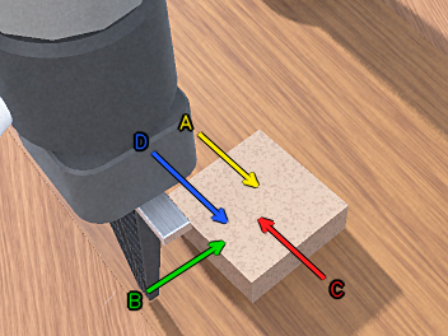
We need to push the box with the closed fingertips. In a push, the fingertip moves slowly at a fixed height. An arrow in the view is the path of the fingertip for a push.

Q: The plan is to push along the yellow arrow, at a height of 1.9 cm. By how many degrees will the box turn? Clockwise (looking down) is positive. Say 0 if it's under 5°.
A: 12
